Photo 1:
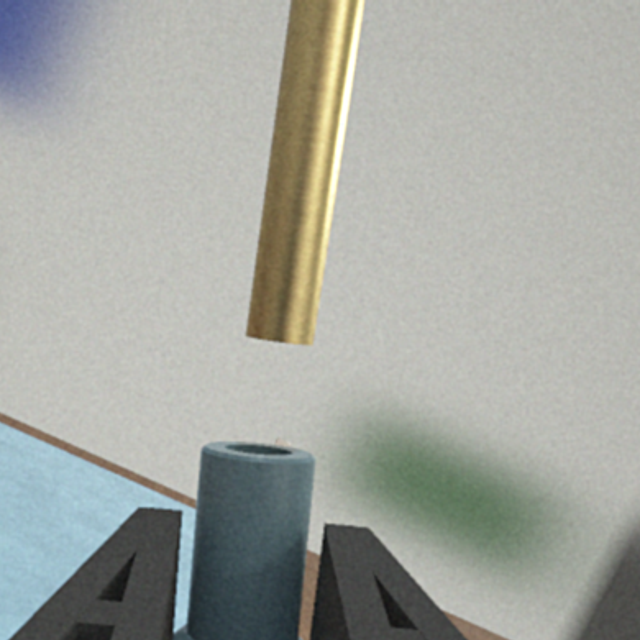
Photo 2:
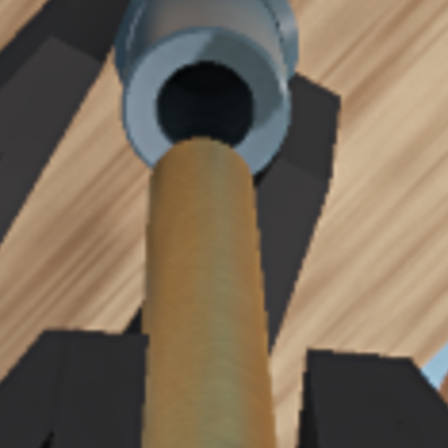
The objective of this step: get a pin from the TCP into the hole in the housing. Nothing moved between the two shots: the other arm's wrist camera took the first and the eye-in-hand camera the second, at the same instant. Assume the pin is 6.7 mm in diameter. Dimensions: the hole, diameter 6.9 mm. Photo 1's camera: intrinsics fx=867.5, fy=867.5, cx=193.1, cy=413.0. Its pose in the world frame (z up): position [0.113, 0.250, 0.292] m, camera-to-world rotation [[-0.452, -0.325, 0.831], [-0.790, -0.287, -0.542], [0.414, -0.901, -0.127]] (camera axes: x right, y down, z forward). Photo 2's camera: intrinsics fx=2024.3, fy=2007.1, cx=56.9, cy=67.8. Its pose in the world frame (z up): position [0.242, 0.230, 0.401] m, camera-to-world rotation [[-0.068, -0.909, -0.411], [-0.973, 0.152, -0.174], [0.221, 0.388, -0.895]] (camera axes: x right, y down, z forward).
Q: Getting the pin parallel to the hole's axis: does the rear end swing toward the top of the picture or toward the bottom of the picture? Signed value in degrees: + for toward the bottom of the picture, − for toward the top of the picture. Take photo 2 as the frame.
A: -4.3

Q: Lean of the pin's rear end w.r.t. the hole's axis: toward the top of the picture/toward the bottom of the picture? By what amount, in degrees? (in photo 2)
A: 4.3° down

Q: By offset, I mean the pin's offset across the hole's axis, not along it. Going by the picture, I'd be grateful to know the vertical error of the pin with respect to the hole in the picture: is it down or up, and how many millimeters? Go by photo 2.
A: Down, 2.4 mm

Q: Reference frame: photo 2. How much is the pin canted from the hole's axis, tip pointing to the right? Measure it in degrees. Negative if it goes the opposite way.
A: -0.7
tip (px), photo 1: (279, 340)
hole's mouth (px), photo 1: (258, 449)
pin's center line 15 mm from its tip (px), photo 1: (301, 182)
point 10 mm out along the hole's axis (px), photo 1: (267, 351)
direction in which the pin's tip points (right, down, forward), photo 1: [-0.13, 0.98, 0.16]
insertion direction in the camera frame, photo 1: [-0.08, 0.99, 0.10]
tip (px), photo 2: (200, 187)
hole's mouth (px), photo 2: (204, 109)
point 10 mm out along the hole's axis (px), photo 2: (204, 147)
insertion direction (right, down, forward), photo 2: [0.07, -0.22, 0.97]
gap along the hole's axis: 11.2 mm
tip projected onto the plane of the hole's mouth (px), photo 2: (201, 142)
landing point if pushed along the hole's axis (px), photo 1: (268, 453)

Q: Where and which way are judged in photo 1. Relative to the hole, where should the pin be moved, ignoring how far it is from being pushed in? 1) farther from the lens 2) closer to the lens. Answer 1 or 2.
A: 1

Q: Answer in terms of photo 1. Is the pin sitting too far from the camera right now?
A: No
